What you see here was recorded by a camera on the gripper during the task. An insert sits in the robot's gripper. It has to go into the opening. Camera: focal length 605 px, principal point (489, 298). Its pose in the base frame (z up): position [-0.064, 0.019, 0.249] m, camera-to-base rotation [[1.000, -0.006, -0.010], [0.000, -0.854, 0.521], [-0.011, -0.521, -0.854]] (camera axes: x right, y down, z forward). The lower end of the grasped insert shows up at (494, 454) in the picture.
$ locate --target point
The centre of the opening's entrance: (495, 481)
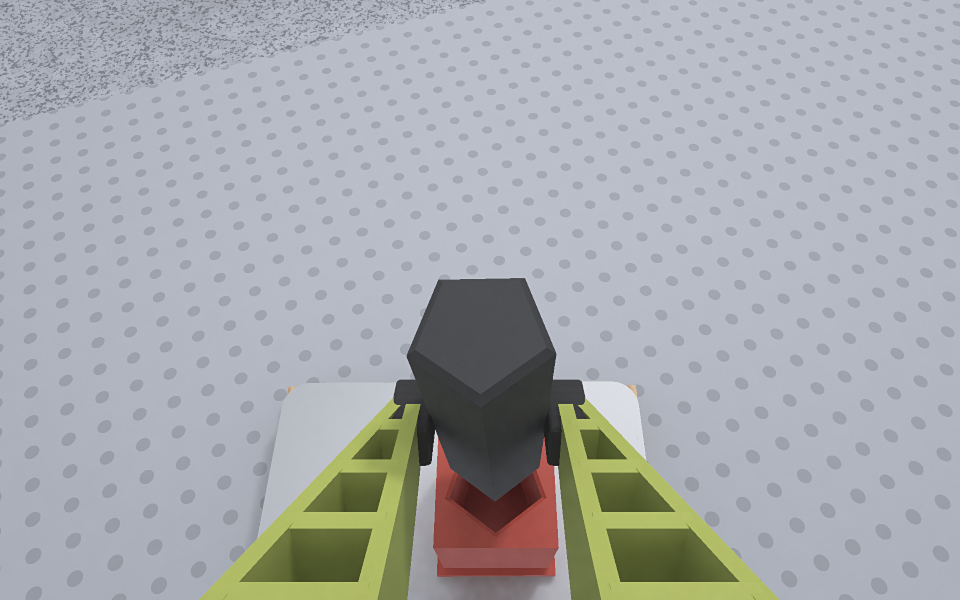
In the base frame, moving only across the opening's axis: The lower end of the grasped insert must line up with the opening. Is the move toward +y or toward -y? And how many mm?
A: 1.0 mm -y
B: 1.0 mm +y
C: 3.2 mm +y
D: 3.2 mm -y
D
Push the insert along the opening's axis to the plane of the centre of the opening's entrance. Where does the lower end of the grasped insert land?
(495, 469)
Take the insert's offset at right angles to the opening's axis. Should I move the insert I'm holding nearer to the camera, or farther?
I should move it nearer.
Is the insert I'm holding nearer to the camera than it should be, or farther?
It's farther than it should be.
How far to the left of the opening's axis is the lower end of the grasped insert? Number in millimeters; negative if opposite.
+0.1
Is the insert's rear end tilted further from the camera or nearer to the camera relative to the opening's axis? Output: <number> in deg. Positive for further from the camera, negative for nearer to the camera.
-2
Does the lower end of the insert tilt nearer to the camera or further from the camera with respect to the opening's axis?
Further
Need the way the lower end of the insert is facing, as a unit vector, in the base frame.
[0.03, 0.04, -1.00]
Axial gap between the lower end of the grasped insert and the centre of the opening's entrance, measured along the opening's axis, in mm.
Unclear when looking along the axis: probably 0 to 17 mm. A side view would help.
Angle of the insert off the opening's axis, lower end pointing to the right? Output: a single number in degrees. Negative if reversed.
+1
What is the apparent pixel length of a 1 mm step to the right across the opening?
3.9
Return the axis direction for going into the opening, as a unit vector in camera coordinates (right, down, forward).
[0.01, 0.52, 0.85]
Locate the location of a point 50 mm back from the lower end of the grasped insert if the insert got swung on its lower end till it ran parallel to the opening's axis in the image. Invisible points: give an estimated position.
(493, 368)
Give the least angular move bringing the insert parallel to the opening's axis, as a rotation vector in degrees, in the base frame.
[-2, 1, 0]
